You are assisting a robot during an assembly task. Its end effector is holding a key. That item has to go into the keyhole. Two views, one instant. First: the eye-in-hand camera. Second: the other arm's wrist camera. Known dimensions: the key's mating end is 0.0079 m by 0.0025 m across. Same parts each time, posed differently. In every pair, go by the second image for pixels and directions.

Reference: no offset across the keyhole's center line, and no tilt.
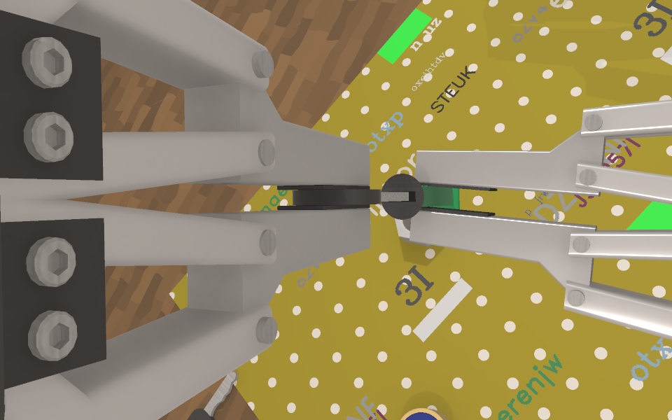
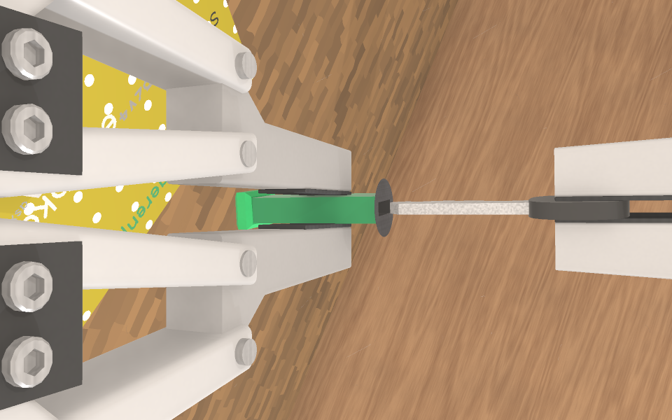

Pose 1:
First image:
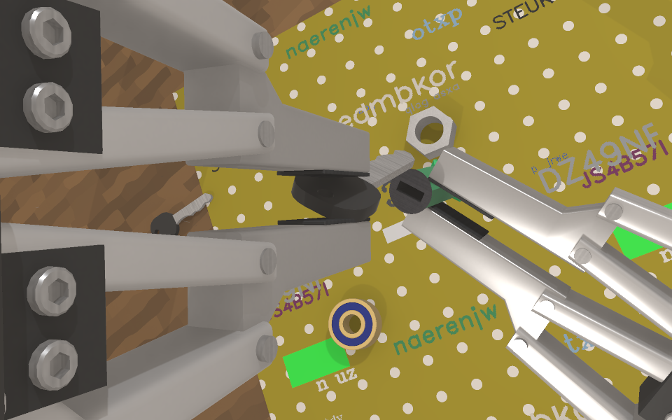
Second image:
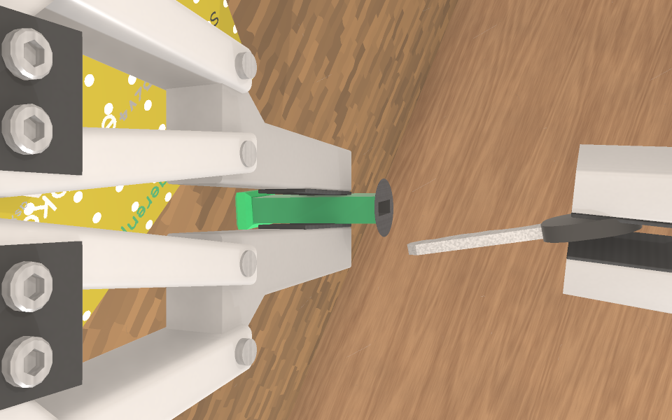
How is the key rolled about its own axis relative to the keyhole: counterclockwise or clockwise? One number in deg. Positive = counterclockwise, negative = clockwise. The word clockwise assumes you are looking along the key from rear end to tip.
1.4
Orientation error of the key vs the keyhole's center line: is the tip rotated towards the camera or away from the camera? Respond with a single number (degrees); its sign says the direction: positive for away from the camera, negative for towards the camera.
3.1
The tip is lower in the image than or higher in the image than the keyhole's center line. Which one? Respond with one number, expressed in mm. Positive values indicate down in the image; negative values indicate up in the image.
9.8
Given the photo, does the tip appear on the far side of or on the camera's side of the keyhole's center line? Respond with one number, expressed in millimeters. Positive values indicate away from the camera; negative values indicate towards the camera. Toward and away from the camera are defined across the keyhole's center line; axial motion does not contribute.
5.4
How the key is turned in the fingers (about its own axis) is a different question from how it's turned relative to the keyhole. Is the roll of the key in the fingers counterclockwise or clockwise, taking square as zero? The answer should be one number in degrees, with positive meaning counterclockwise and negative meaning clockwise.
-26.7

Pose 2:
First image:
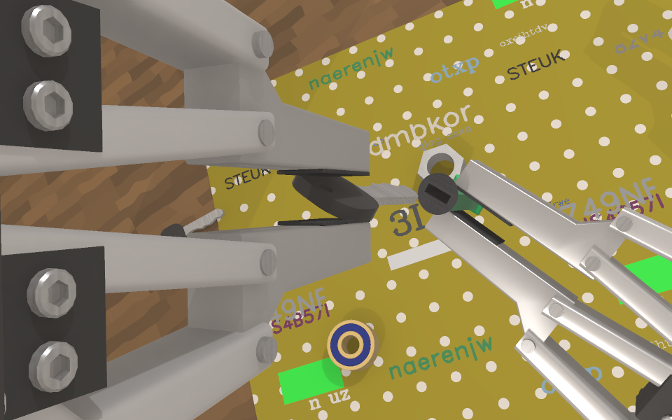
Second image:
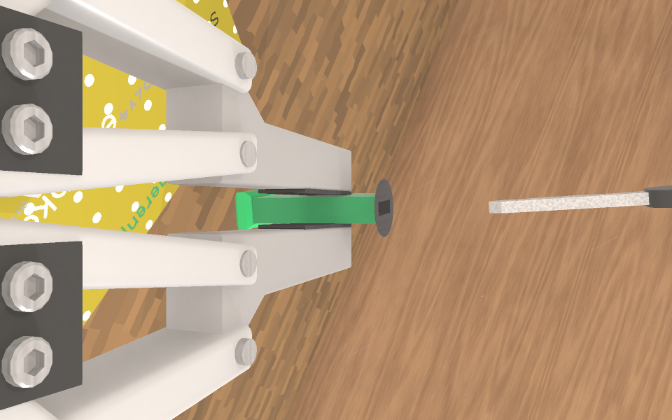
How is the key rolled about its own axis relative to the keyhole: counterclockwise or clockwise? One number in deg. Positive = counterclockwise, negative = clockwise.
-1.3
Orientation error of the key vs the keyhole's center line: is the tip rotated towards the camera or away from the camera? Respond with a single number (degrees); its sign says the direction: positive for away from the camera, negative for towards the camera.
-3.2
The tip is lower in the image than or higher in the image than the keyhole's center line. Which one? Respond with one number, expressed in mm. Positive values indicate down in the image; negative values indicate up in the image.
0.0
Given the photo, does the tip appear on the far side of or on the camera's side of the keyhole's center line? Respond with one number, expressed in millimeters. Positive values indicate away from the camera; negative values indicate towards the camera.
0.1
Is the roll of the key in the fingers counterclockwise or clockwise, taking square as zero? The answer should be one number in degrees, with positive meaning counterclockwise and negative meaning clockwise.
-31.5

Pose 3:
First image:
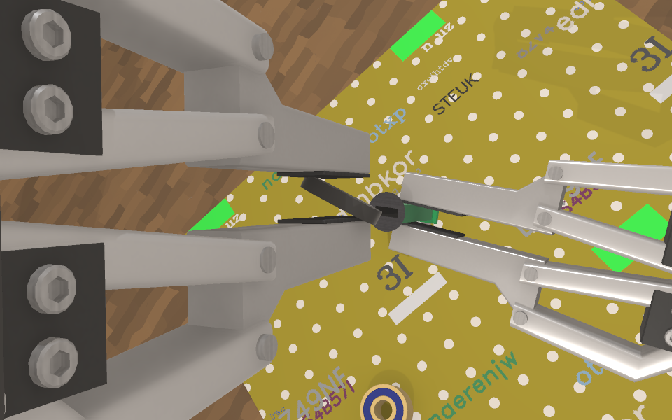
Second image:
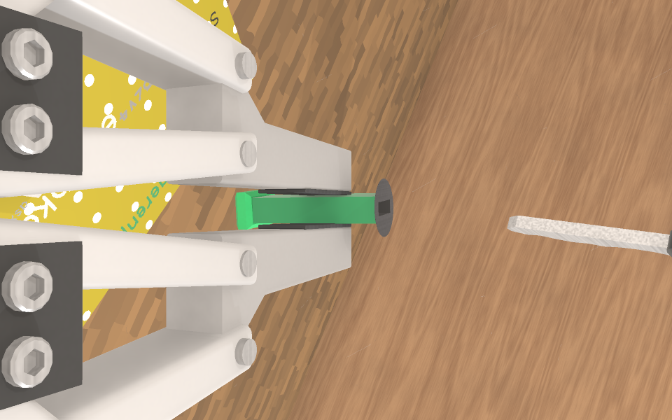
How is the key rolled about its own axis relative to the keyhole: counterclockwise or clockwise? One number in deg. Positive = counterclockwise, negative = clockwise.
-19.9
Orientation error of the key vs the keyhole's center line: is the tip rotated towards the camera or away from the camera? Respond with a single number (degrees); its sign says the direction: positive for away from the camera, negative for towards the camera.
16.6
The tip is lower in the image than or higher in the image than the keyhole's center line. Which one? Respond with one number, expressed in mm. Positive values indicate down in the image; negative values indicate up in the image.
3.7
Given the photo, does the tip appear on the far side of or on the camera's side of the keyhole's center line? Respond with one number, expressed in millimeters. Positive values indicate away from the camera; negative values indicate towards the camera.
-3.7
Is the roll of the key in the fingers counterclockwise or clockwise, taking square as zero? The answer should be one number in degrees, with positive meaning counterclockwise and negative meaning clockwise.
-28.2
